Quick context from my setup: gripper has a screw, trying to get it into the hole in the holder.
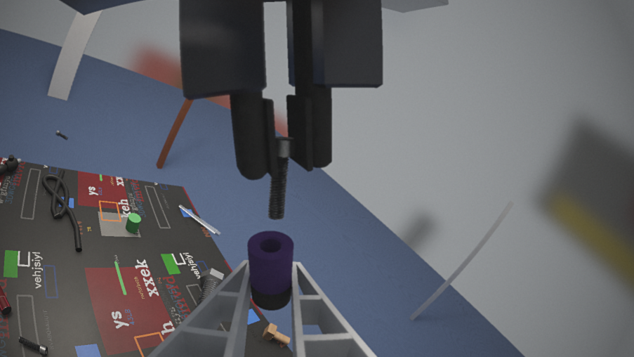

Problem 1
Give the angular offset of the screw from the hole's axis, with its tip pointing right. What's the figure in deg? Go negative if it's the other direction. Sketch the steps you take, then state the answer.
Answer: Tip at [275, 217]
20 mm back along its center line: [281, 149]
If it were straight, that would be at [277, 152]
The difference has a component of 3.6 px right
At about 3.7 px/mm, that's 3.6 / 3.7 = 1.0 mm
Its back end leans asin(1.0 / 20) = 3° that way, so its tip points left
=> -3
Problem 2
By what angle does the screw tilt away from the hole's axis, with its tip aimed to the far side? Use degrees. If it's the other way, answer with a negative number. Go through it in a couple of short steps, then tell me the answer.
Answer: Tip at [275, 217]
20 mm back along its center line: [281, 149]
If it were straight, that would be at [277, 152]
The difference has a component of 4.1 px to the far side
At about 1.14 px/mm, that's 4.1 / 1.14 = 3.6 mm
Its back end leans asin(3.6 / 20) = 10° that way, so its tip points to the near side
=> -10
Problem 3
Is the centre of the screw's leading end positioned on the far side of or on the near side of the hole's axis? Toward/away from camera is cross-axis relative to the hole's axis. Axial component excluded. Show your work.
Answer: Tip at [275, 217], hole at [270, 244]
Gap along the axis ≈ 3.7 mm
Pushed straight in, it lands at [275, 227]
Its miss has a component of 16.9 px to the far side
Scale that way ≈ 2.05 px/mm
Offset = 16.9 / 2.05 = 8.2 mm
=> far side
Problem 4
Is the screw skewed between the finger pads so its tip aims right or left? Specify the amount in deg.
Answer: 11 degrees left
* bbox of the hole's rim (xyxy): [259, 237, 281, 251]
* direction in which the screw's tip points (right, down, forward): [-0.10, 0.96, 0.24]
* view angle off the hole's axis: 51 degrees
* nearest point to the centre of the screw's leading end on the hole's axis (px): [270, 233]
